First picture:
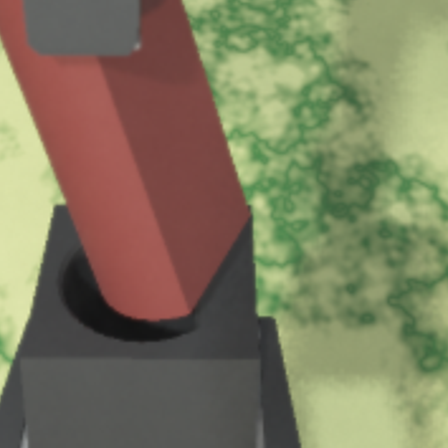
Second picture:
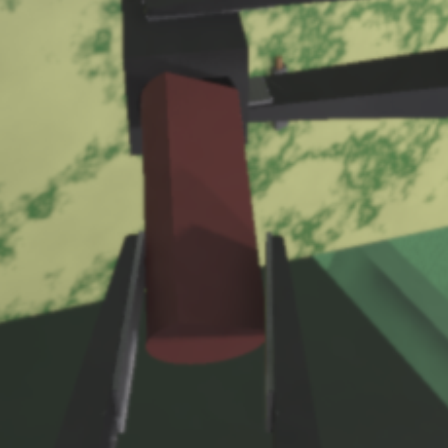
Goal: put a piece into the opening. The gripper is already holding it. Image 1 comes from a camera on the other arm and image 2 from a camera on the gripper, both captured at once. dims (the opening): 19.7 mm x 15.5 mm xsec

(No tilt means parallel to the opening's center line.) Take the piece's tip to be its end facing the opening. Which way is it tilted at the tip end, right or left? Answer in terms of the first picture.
right
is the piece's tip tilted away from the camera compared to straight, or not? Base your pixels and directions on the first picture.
no
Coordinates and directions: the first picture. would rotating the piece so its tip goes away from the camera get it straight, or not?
yes
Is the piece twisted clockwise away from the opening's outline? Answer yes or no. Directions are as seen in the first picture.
Yes
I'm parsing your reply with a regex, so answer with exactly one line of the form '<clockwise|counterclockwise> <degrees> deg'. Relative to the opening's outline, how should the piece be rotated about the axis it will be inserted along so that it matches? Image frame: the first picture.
counterclockwise 27 deg
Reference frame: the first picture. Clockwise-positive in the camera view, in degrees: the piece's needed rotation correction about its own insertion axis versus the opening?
-27°
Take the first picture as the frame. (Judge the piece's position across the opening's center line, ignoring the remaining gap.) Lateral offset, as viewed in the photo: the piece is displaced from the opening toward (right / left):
Right
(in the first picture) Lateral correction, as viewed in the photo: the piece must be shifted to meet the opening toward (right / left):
Left
